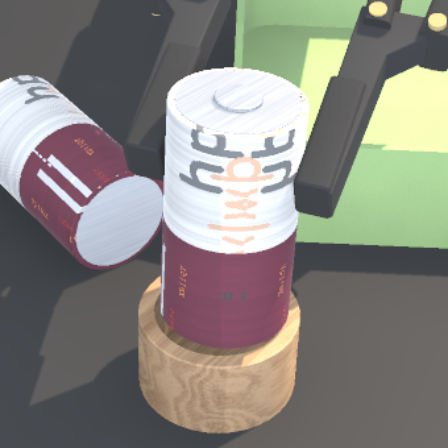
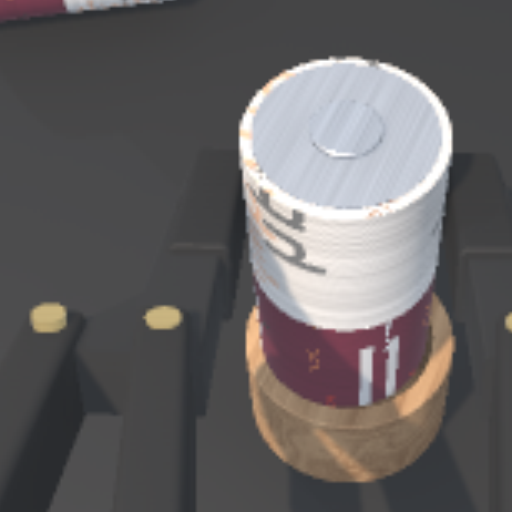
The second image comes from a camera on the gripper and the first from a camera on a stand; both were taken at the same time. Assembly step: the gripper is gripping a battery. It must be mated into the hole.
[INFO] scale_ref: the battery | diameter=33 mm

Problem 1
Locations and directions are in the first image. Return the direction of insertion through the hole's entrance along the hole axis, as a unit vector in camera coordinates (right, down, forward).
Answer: [-0.04, 0.79, 0.61]

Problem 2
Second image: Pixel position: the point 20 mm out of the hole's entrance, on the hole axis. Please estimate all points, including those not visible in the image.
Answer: [350, 276]

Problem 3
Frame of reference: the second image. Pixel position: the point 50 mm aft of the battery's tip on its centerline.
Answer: [345, 176]

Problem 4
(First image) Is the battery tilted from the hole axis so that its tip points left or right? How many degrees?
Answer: left, 1.2°

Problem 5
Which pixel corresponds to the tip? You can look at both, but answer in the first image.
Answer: [224, 308]

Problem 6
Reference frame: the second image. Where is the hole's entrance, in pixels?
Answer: [349, 337]

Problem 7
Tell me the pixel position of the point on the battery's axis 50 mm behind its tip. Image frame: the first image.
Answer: [235, 141]

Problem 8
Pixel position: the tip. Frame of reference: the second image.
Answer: [343, 334]

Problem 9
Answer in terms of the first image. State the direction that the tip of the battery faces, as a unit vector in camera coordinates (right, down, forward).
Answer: [-0.06, 0.83, 0.56]

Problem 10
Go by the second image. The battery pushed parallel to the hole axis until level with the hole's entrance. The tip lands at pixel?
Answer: [343, 337]

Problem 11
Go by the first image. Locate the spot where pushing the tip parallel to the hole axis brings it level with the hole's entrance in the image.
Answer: [224, 311]

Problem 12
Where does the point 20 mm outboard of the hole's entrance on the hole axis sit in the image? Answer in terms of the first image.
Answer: [221, 250]

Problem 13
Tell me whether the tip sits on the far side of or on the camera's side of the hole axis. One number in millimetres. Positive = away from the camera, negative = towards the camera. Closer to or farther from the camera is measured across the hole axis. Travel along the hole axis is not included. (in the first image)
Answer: -0.2

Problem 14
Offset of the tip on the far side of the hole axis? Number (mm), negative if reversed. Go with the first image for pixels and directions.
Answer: -0.2

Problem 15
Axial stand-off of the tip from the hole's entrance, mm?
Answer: 1.1 mm

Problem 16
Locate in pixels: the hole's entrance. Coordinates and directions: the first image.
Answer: [219, 310]

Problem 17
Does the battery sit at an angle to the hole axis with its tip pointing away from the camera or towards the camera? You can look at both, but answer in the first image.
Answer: towards

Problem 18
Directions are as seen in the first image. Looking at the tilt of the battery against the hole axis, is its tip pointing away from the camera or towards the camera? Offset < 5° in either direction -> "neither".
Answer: neither
